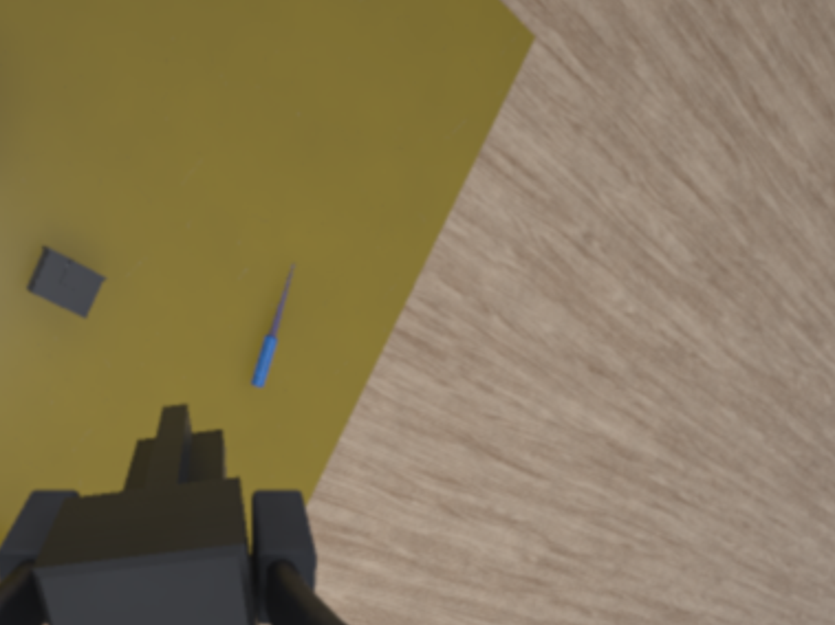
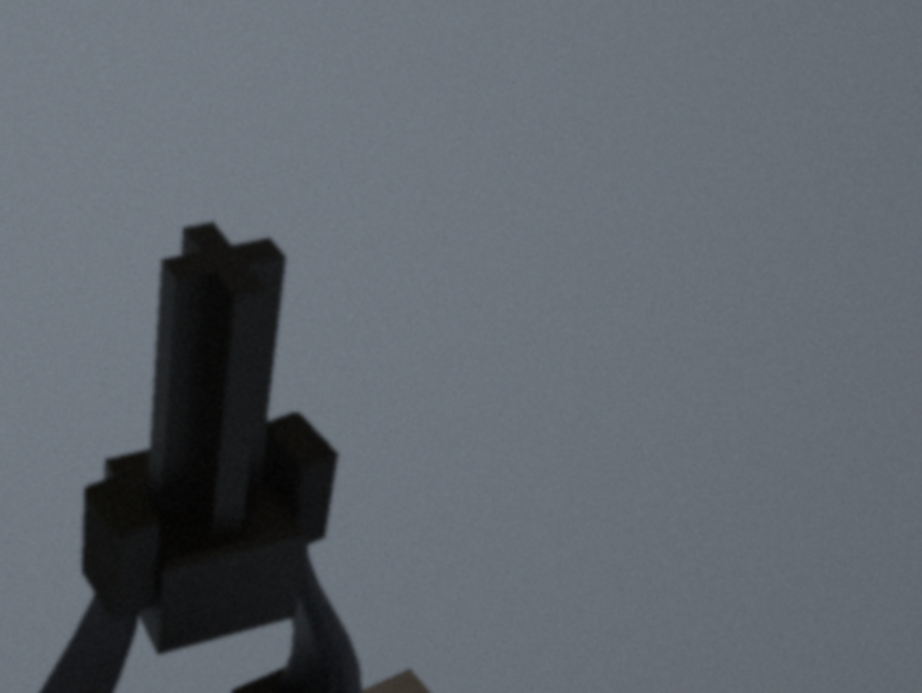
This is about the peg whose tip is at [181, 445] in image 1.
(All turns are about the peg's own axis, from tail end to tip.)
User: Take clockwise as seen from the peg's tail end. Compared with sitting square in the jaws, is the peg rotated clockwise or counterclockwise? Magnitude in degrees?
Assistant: Counterclockwise, 8 degrees

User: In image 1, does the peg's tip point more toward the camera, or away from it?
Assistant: Away
